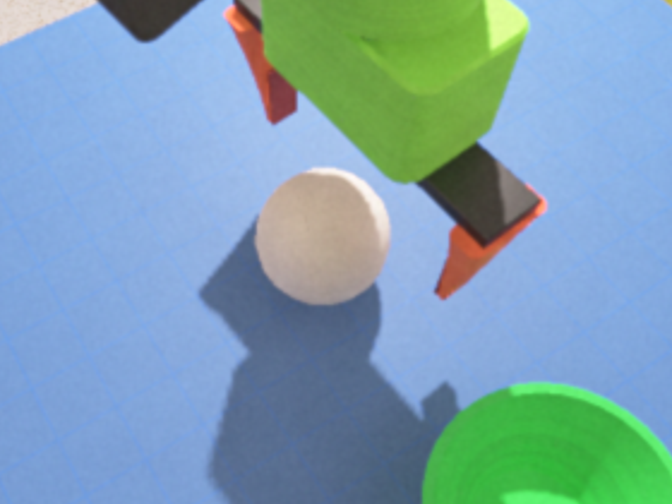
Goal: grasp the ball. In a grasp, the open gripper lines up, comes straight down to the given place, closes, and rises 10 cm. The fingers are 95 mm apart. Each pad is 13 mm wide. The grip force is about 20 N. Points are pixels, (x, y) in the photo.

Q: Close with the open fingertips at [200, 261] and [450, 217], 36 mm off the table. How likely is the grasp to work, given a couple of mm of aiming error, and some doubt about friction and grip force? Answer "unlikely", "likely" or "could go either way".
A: could go either way
